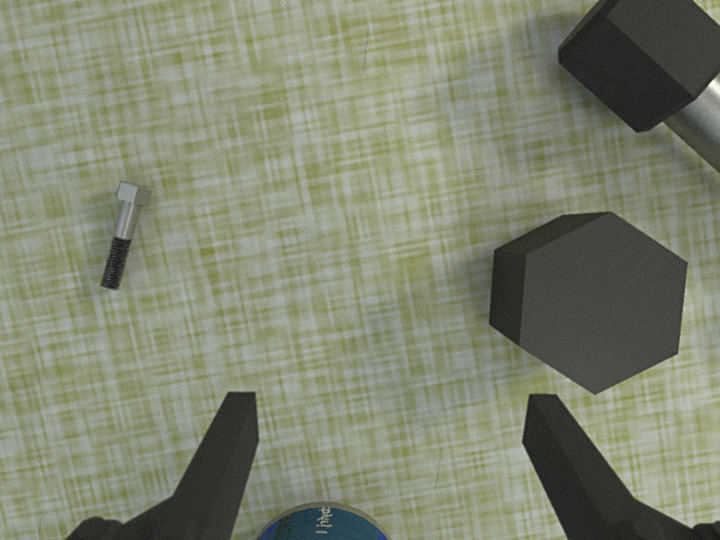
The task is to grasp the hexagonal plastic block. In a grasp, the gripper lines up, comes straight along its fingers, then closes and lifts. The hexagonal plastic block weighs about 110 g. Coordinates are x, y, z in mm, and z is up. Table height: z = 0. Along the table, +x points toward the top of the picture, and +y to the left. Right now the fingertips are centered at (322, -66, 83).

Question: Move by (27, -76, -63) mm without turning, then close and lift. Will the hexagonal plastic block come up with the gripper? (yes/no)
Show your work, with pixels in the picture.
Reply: Open fingertips: (473, 292) and (658, 294)
Their height above the table: 20 mm
Way in: clear.
The fingers overlap it by 24 mm from their tips.
Width at the pads: 58 mm
Once gripped, the pads press on it head-on.
Weight: about 110 g
Center of mass: (577, 296)
The pads can hold that.
Answer: yes

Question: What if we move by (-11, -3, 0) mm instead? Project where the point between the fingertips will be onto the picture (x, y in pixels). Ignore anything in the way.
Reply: (402, 454)

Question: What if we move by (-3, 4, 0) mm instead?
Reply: (377, 429)

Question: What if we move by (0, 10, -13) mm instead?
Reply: (357, 402)

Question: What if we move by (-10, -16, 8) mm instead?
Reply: (454, 466)

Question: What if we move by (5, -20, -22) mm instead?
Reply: (447, 375)

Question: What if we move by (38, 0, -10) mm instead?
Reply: (390, 281)

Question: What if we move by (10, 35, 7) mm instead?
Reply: (262, 392)
